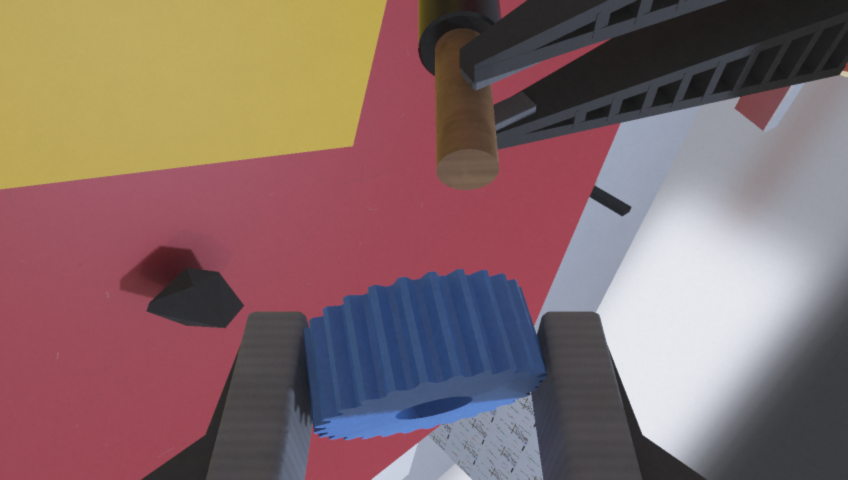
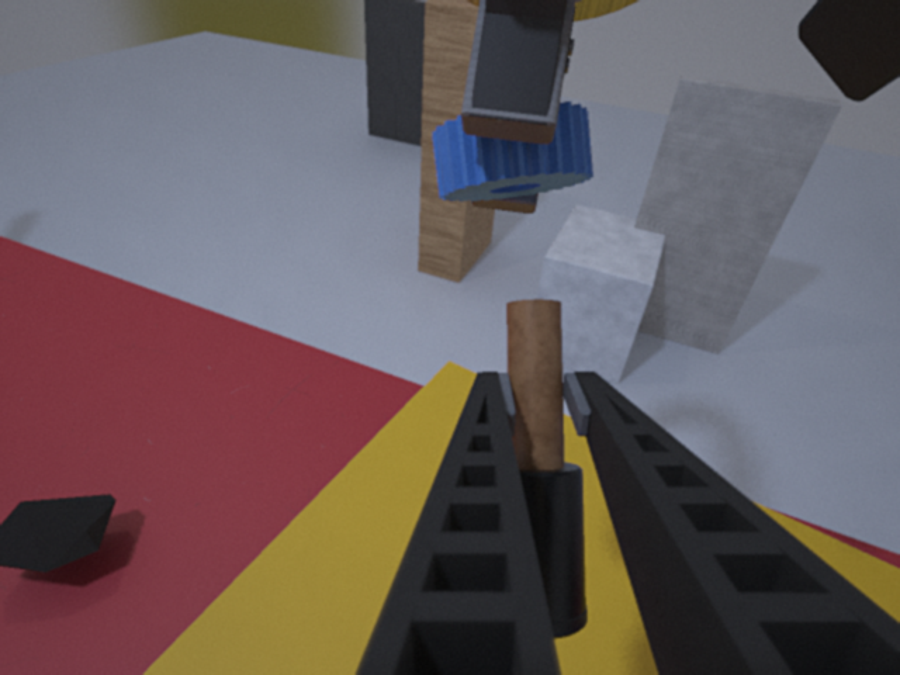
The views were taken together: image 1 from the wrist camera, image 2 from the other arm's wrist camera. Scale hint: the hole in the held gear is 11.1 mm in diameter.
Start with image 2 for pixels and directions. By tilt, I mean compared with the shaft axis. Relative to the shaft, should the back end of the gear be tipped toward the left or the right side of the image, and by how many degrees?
Toward the right side, 5 degrees
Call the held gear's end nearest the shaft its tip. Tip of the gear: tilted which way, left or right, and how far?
5° to the right
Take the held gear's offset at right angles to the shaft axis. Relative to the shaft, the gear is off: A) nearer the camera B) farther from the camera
B
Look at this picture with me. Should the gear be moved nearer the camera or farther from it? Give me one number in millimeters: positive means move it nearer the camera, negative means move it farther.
+8.7 mm
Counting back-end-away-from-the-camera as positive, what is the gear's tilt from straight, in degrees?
-13 degrees
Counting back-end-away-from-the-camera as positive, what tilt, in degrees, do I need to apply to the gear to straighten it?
13 degrees
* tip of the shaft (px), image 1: (467, 170)
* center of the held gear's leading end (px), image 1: (414, 319)
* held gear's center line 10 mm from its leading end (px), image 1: (429, 385)
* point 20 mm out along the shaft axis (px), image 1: (473, 271)
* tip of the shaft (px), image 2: (533, 303)
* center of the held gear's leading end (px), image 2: (514, 188)
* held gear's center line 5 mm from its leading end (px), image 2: (512, 165)
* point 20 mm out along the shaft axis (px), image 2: (532, 204)
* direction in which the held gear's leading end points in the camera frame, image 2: [0.12, 0.99, 0.12]
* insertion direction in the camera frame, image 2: [0.00, 1.00, -0.08]
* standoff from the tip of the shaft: 26.5 mm
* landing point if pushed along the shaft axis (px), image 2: (516, 309)
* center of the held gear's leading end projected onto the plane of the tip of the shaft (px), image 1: (416, 181)
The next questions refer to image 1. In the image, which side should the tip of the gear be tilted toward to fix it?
Right
